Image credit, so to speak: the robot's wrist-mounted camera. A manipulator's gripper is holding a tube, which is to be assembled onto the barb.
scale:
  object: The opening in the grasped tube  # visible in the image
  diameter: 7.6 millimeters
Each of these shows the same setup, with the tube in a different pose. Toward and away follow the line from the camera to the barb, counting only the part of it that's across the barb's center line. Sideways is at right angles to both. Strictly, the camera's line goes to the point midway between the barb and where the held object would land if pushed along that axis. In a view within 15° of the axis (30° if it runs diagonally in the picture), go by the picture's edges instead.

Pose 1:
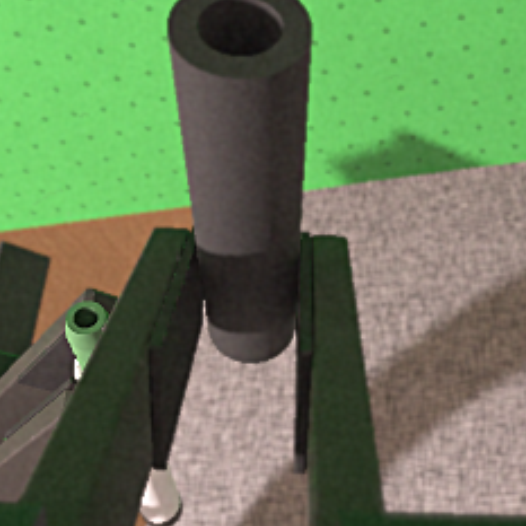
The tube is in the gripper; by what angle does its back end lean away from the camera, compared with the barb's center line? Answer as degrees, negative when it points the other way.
0

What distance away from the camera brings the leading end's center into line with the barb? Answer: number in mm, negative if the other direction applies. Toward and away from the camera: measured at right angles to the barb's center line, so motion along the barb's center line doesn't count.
7

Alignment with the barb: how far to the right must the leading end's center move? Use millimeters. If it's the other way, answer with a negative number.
-23

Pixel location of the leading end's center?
(251, 325)

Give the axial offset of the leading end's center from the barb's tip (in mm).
0 mm

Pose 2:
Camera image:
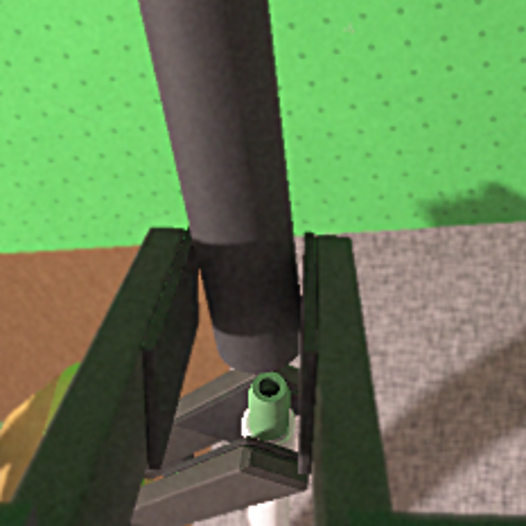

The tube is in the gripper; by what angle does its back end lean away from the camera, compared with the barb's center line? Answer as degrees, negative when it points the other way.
15

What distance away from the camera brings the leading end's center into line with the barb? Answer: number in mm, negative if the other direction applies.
1

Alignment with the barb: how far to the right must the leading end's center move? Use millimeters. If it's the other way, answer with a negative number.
1

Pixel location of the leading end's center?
(261, 341)

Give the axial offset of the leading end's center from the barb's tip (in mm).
19 mm

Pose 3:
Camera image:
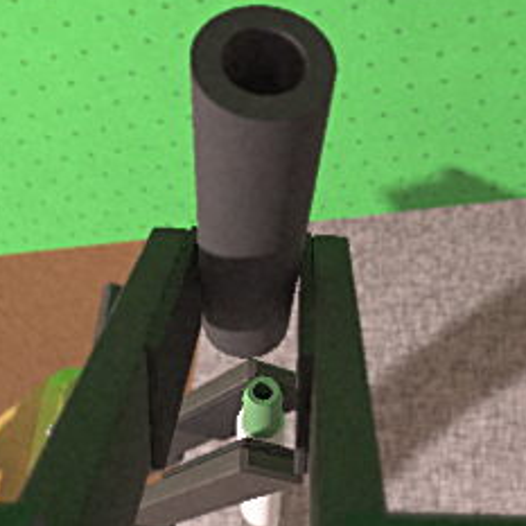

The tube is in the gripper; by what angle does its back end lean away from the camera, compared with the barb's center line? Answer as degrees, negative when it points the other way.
-4

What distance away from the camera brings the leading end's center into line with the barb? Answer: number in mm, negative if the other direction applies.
0

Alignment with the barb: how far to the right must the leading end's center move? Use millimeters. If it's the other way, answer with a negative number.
3

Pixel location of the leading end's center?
(245, 319)

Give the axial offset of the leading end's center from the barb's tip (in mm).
27 mm

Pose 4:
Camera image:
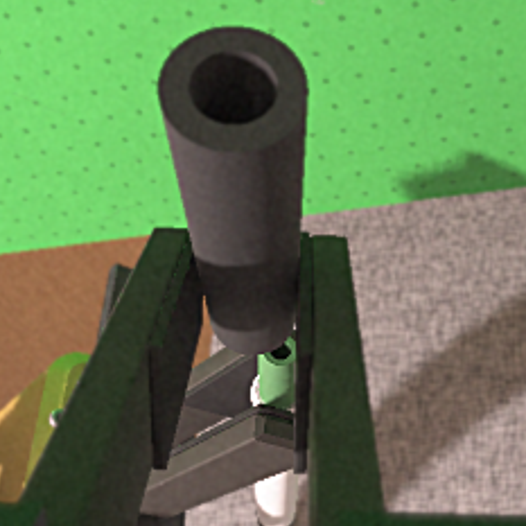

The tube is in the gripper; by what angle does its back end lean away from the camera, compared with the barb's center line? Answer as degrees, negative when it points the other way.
-9

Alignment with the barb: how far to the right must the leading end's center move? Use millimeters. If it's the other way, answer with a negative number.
4

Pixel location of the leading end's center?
(253, 314)

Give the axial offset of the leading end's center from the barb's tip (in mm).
11 mm

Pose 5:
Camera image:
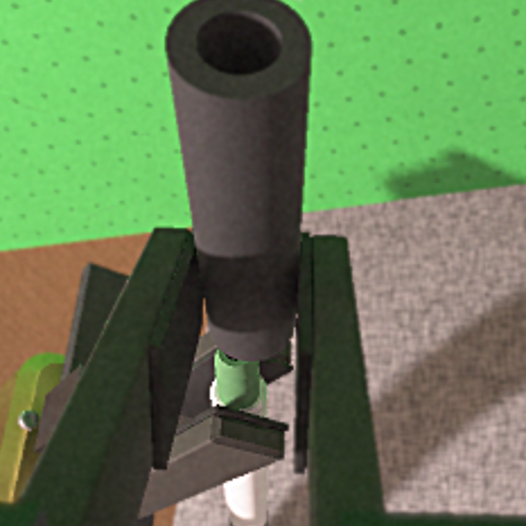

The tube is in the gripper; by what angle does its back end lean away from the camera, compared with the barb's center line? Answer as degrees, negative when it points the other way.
-3

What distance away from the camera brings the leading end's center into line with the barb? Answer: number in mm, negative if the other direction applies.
0

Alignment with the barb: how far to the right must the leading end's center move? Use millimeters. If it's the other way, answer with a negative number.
-3

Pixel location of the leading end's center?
(252, 322)

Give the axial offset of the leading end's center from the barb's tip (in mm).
9 mm

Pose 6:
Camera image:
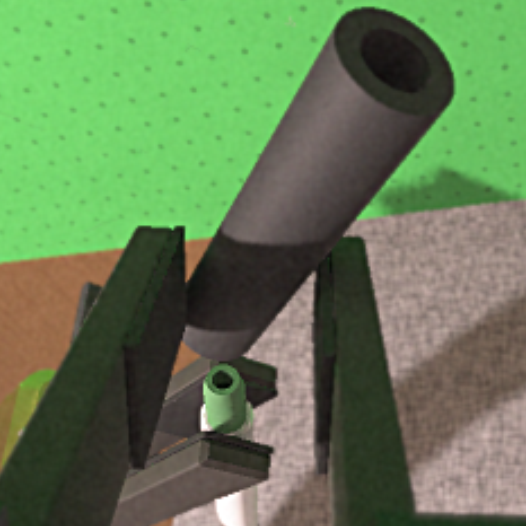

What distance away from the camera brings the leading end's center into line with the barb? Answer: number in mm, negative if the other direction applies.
0

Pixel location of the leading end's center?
(215, 321)

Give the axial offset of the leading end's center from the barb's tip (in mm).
20 mm

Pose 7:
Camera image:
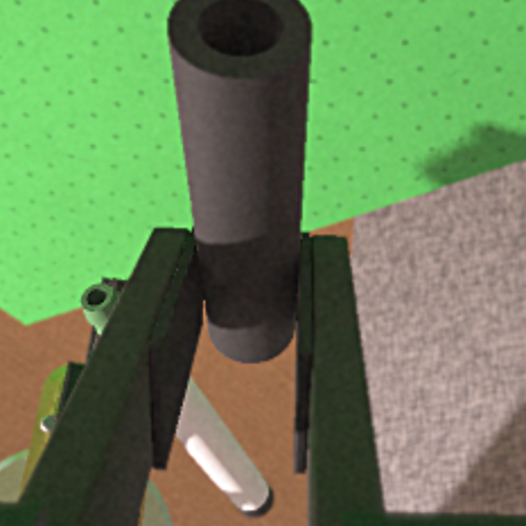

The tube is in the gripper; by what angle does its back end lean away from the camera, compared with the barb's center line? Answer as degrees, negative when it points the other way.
-11

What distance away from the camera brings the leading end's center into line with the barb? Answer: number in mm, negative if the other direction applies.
26

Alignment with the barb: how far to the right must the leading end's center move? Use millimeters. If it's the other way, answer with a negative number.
-17

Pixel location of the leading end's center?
(251, 325)

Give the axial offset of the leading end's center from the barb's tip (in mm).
5 mm

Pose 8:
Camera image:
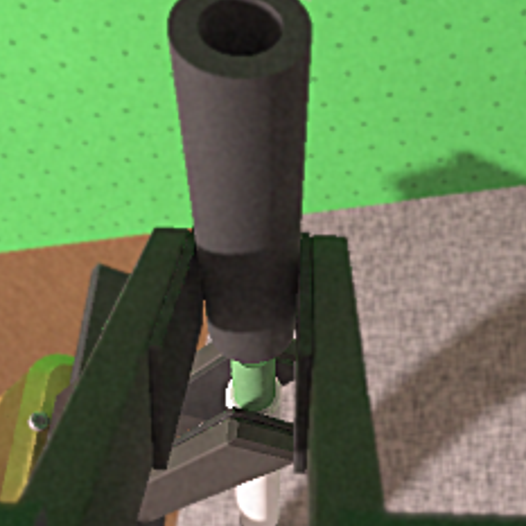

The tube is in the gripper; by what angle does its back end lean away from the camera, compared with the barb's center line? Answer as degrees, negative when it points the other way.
0

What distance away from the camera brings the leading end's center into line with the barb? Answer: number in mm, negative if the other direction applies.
0

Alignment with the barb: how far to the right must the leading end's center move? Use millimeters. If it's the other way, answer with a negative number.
0

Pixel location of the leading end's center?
(251, 325)

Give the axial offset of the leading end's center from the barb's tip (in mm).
9 mm
